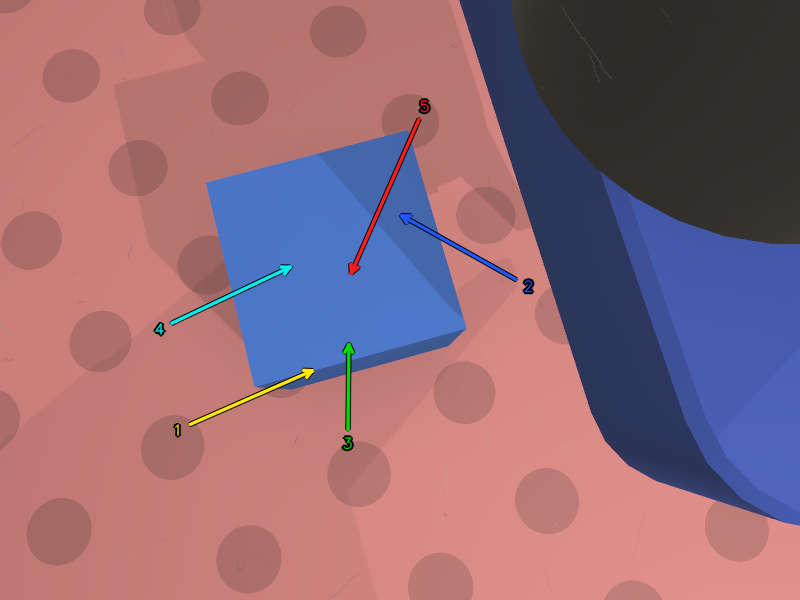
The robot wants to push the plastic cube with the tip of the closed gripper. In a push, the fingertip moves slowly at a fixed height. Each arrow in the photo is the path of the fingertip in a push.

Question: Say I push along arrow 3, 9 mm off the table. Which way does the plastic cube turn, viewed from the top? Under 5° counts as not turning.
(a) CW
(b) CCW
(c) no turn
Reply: c
